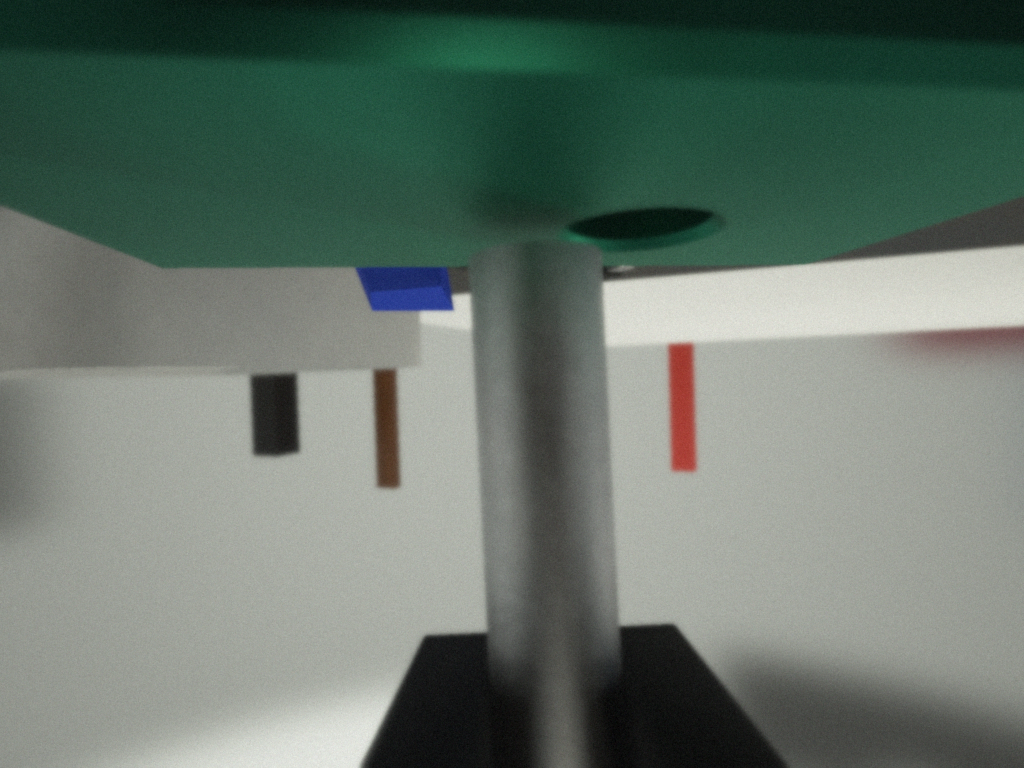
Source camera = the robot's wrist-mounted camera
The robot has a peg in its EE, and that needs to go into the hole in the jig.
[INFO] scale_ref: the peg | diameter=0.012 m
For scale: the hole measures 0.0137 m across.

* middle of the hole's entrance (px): [638, 232]
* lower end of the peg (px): [534, 257]
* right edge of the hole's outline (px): [712, 227]
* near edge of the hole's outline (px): [645, 211]
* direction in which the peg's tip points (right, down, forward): [-0.05, -1.00, -0.01]
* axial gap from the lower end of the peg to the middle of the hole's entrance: 2.6 mm
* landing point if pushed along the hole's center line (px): [533, 228]
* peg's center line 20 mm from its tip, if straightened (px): [541, 476]
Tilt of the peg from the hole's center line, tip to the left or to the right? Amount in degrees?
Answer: 1° left
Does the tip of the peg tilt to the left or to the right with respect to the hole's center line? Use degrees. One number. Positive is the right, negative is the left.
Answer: -1
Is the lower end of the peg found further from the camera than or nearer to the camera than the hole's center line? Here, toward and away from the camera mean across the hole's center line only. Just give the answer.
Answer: nearer
